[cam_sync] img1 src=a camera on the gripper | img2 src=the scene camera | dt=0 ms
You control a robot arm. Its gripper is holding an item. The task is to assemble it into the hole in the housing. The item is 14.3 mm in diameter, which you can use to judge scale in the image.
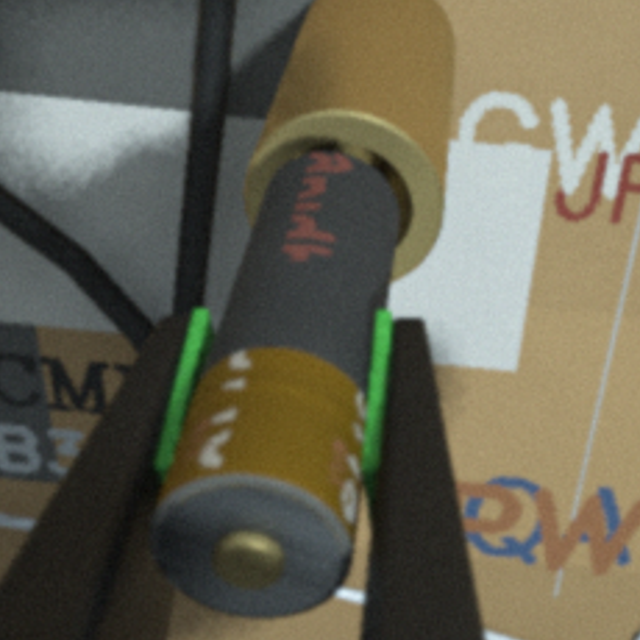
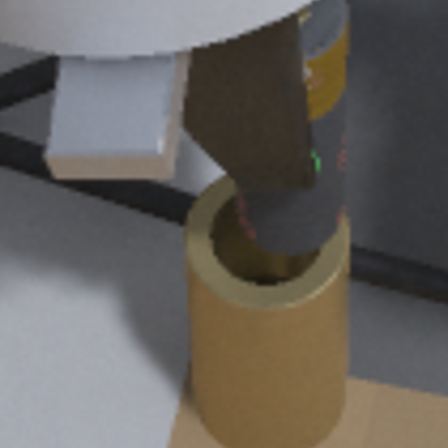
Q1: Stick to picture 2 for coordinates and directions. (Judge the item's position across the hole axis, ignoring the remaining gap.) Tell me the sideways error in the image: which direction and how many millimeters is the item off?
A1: Right, 3 mm
